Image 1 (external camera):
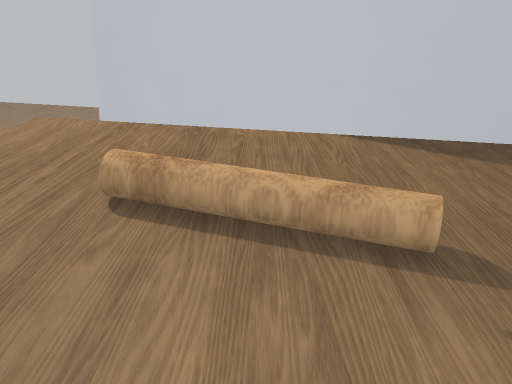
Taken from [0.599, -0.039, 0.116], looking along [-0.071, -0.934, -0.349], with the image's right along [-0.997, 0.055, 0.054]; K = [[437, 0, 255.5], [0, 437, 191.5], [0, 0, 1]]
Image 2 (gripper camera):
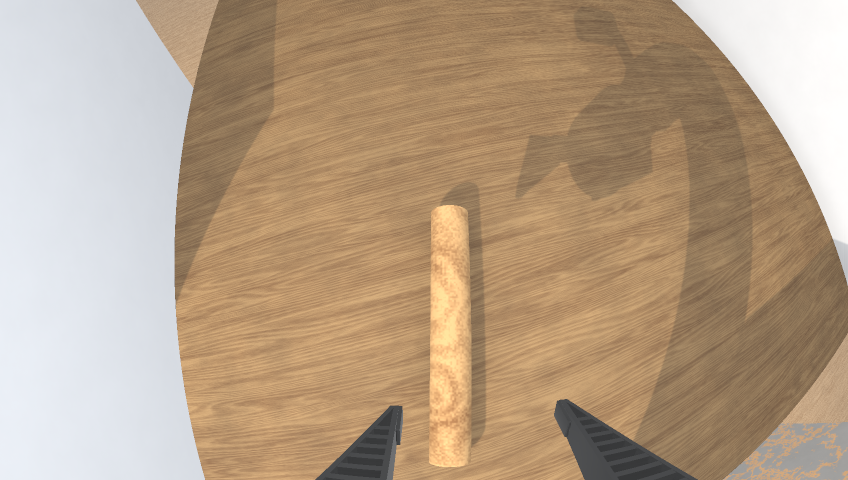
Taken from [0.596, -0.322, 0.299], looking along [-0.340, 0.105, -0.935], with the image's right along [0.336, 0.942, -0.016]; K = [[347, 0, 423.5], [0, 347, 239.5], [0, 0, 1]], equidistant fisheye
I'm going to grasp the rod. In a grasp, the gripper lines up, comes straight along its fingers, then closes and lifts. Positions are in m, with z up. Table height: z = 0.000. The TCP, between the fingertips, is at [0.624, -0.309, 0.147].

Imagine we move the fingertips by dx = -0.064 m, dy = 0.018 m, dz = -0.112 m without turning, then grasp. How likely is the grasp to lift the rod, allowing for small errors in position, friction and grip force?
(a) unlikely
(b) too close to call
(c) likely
a

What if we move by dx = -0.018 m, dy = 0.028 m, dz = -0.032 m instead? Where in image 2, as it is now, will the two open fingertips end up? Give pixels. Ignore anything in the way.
[446, 354] and [567, 349]

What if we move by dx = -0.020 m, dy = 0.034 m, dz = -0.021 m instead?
[457, 346] and [583, 340]
